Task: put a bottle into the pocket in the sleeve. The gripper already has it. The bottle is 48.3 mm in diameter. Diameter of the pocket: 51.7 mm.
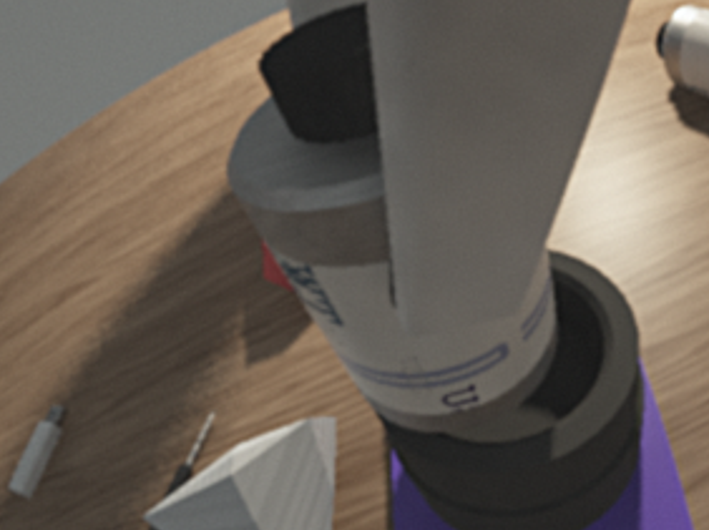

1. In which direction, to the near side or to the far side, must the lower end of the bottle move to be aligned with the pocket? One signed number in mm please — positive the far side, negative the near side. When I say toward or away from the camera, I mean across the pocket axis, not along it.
2
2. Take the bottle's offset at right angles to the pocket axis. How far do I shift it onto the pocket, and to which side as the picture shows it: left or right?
10 mm to the right
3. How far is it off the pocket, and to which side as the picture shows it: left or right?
10 mm to the left
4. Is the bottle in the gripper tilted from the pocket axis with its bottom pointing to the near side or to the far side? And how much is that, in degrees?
2.0° to the far side
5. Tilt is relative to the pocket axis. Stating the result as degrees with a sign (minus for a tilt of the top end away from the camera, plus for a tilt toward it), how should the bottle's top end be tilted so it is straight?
-2.0°
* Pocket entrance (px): (498, 343)
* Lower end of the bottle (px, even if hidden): (453, 343)
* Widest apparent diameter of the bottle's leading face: 189 px
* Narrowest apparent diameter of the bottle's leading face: 149 px
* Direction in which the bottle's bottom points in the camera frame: [0.31, 0.55, 0.77]
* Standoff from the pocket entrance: 7 mm
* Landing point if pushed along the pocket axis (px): (460, 361)
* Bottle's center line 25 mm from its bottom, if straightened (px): (423, 268)
